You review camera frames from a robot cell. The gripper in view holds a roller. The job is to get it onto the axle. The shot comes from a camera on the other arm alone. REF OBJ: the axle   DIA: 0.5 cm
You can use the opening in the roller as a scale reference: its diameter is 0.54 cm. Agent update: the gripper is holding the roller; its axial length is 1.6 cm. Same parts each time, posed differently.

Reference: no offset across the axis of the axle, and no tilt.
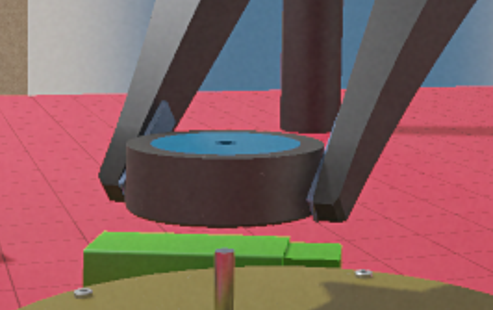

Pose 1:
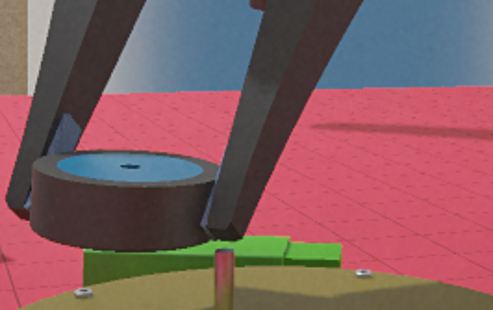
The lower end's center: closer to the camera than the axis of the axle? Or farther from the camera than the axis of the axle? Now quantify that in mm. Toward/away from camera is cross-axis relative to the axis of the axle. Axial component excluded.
Farther, 14.3 mm
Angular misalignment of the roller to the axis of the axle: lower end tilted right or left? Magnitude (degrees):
Left, 3.0°
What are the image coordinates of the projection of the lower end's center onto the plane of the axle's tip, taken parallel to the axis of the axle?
[126, 238]
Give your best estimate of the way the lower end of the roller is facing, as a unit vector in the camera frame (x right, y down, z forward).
[-0.07, 1.00, 0.06]
